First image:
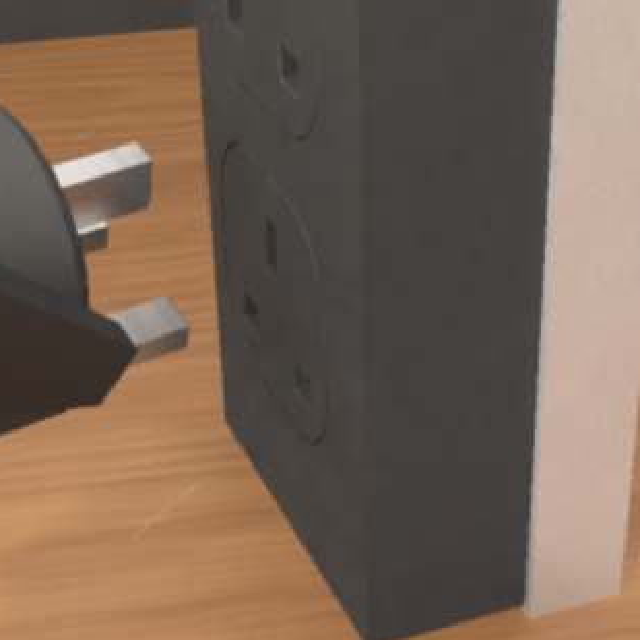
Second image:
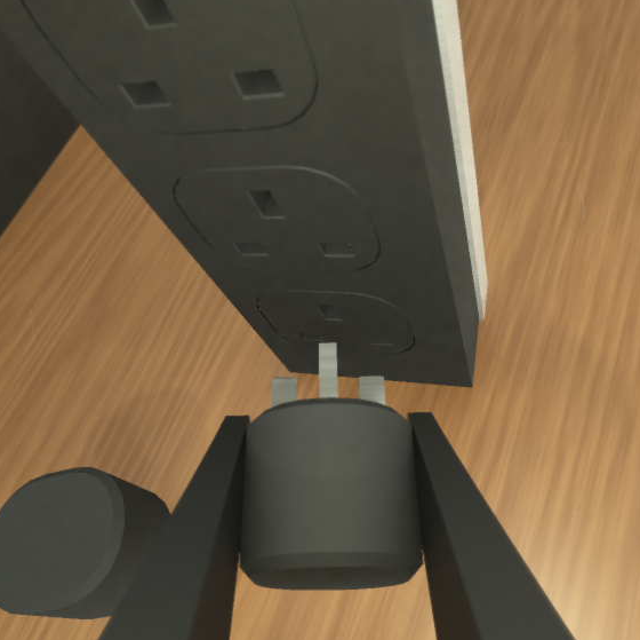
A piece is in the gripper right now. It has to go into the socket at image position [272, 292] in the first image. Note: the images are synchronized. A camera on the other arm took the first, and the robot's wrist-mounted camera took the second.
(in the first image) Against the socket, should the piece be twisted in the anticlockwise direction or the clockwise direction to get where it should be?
anticlockwise
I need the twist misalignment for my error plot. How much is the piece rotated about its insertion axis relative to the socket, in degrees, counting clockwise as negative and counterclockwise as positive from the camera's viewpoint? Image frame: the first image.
-16°
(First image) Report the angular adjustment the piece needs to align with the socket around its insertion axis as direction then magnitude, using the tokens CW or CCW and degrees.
CCW 16
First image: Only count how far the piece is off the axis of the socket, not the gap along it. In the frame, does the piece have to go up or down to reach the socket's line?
It has to go down in the frame.
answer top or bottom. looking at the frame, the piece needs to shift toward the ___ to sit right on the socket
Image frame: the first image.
bottom
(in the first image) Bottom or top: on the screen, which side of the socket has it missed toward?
top
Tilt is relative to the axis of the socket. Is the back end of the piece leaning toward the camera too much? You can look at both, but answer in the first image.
Yes
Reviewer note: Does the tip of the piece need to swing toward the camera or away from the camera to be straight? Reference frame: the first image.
The tip needs to swing 11° toward the camera.
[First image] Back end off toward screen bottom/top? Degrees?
Toward screen bottom, 6°
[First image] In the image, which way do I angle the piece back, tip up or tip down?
Tip down
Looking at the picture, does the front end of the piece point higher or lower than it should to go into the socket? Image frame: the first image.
higher
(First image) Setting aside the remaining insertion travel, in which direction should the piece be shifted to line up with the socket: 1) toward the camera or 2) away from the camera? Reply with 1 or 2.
2
